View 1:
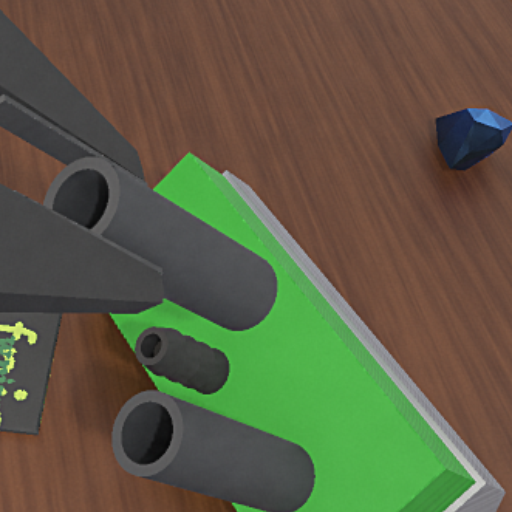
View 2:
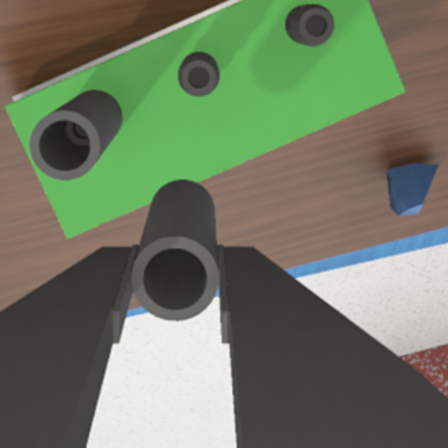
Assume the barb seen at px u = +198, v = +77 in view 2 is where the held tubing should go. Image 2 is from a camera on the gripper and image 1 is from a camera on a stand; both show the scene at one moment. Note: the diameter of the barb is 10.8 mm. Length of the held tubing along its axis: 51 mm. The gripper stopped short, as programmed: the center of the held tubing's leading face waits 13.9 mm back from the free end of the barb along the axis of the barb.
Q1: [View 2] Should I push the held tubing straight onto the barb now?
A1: No. Move the held tubing 4 mm to the right and 30 mm toward the top of the picture. Then slide it straight on.
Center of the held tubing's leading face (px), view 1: (243, 292)
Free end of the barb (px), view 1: (151, 345)
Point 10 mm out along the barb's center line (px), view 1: (123, 334)
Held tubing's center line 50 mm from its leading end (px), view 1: (84, 204)
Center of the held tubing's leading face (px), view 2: (182, 210)
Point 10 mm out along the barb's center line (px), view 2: (198, 80)
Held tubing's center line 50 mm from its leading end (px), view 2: (175, 277)
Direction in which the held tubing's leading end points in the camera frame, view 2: [0.00, -0.13, 0.99]
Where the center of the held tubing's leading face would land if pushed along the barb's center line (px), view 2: (183, 198)
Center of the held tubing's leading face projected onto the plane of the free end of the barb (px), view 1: (277, 311)
